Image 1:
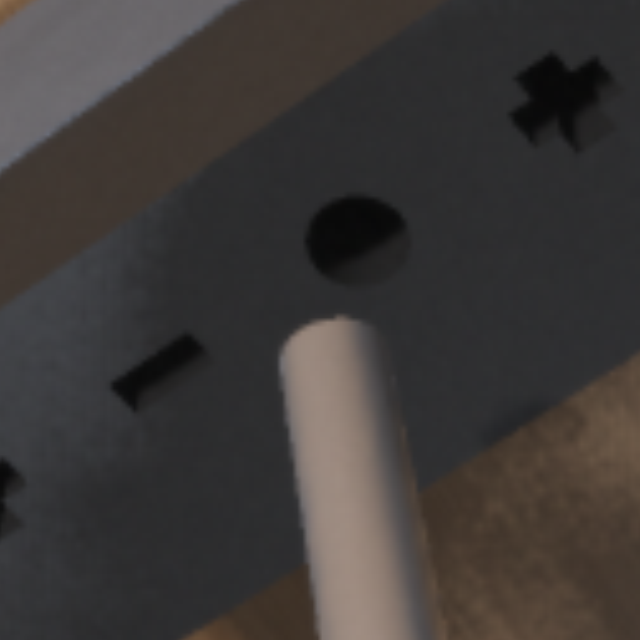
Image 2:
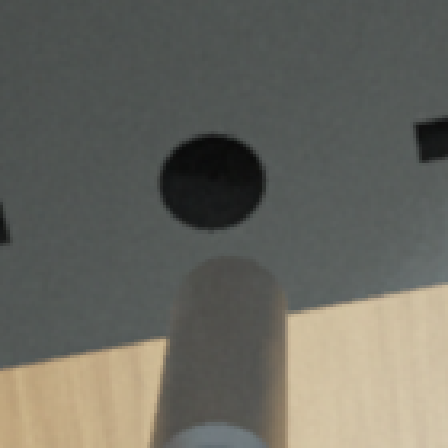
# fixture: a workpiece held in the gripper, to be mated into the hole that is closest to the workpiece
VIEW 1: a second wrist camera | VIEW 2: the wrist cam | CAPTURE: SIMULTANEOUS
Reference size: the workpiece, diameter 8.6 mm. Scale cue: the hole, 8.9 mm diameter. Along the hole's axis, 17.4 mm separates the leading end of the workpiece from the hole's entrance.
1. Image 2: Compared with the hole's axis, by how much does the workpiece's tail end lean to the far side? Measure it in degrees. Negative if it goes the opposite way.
-15

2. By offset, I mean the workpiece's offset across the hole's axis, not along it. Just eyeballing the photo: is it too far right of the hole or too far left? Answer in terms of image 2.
It's too far right.

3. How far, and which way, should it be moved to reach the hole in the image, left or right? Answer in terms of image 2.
1.1 mm left

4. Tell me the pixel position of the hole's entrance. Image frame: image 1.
[358, 241]

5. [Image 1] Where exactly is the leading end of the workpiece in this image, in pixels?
[333, 351]

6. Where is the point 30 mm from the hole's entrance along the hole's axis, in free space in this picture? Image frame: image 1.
[348, 451]

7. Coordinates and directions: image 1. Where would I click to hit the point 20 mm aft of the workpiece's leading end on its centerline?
[368, 552]

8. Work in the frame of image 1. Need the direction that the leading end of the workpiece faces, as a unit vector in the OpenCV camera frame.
[-0.11, -0.55, 0.83]

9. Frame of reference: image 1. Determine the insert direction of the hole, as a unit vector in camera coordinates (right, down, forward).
[0.05, -0.37, 0.93]

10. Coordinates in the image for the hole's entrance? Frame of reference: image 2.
[212, 182]

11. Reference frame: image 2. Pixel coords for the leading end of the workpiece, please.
[229, 310]

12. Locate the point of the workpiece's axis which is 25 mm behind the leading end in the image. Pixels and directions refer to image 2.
[220, 428]

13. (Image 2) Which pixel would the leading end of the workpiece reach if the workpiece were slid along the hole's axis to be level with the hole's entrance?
[226, 194]

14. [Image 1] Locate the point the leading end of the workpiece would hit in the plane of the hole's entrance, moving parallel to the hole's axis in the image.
[340, 237]
